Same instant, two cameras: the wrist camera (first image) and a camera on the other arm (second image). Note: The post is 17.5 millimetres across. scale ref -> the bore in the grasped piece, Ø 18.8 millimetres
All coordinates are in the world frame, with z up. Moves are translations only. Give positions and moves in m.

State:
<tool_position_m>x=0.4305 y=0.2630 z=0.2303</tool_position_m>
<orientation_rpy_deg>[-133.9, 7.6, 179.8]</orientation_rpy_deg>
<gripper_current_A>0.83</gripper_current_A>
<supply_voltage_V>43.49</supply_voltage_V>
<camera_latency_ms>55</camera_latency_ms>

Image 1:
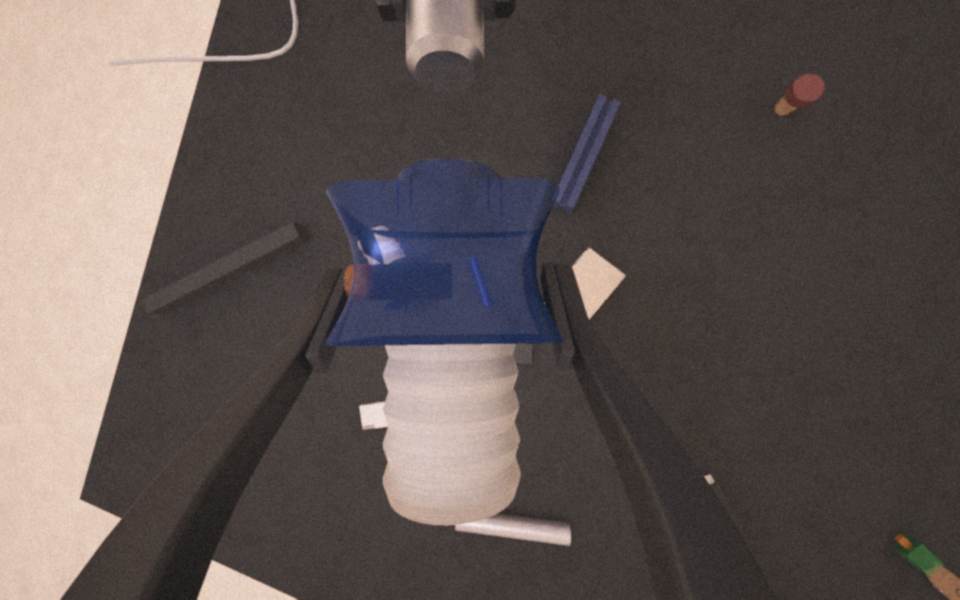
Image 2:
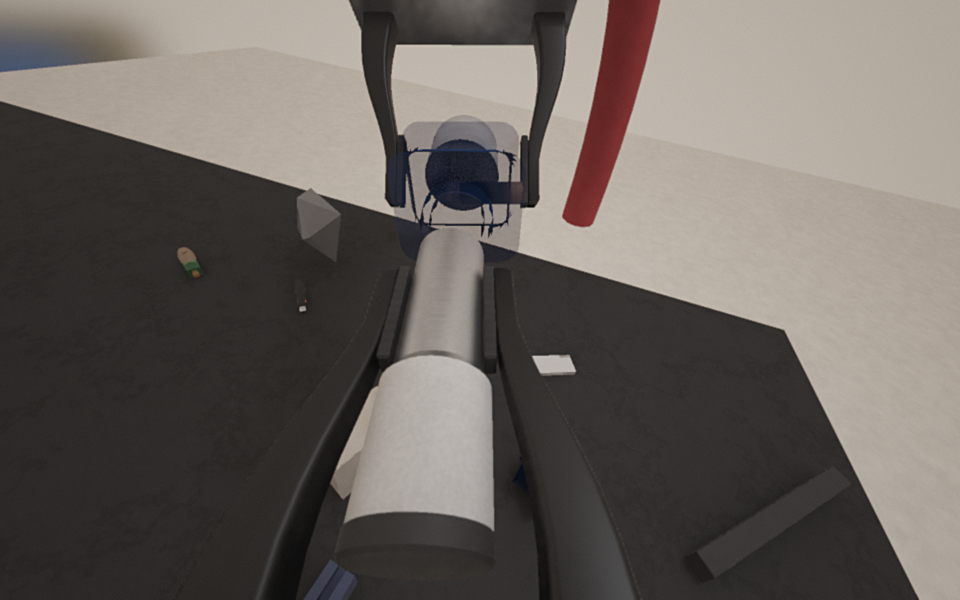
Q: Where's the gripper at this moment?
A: x=0.4305 y=0.2630 z=0.2303

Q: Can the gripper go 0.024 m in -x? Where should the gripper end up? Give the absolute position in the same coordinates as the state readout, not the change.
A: x=0.4065 y=0.2630 z=0.2303
